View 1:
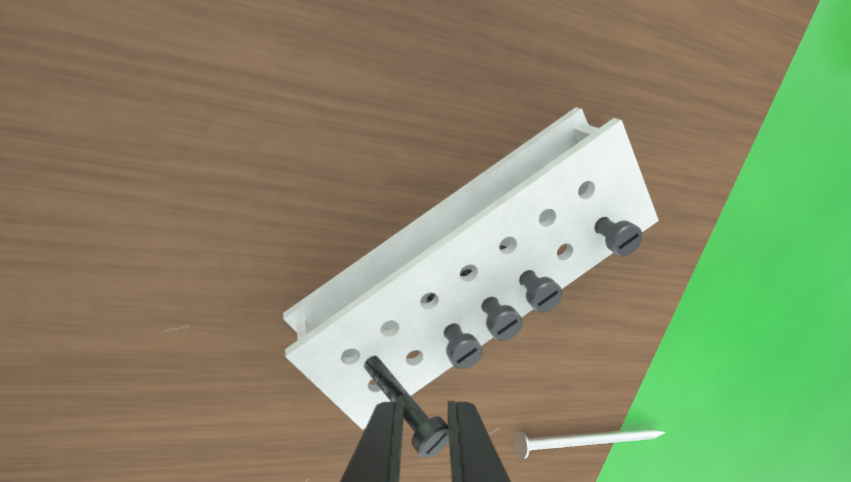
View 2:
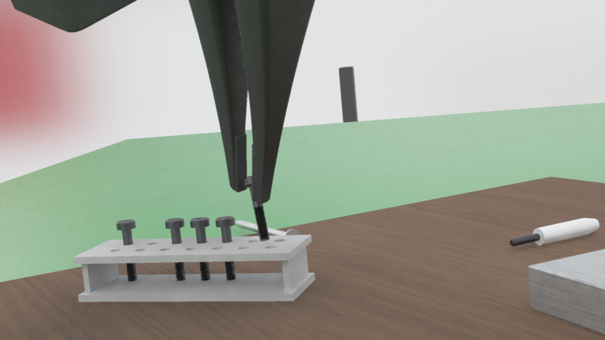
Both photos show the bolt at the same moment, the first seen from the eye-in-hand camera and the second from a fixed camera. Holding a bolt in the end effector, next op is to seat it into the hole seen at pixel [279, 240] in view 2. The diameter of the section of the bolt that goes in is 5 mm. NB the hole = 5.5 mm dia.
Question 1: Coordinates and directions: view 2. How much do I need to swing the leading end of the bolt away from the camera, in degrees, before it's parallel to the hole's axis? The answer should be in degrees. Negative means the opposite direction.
20
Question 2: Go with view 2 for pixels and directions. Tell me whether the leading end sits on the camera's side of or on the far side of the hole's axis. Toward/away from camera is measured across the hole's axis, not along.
Camera's side
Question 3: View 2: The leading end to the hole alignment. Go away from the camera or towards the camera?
Away
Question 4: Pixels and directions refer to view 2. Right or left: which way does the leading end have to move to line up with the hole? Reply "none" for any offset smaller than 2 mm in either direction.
Right
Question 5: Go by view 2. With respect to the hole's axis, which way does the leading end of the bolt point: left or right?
Right
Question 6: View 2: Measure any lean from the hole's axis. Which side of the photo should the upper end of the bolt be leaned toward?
The right.
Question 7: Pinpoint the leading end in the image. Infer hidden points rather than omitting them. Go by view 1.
[371, 362]
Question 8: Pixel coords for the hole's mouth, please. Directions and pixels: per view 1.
[377, 384]
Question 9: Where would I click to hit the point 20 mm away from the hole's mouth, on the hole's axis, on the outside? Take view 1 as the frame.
[392, 434]
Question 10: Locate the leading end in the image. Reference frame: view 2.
[265, 240]
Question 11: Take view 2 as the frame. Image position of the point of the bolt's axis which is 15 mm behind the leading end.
[258, 209]
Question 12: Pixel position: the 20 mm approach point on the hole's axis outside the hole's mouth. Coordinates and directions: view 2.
[275, 199]
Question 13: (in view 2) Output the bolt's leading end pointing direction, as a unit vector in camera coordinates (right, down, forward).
[0.20, 0.96, -0.20]
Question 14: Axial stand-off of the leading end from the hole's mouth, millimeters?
2.5 mm
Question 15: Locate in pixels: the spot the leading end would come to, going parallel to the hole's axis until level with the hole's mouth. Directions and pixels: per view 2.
[265, 245]
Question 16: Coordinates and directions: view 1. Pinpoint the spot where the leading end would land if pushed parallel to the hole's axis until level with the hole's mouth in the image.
[369, 357]
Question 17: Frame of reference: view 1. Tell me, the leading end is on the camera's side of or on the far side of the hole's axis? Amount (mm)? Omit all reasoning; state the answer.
Camera's side, 10.4 mm
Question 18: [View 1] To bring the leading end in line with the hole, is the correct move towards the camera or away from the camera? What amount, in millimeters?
Away, 10.4 mm
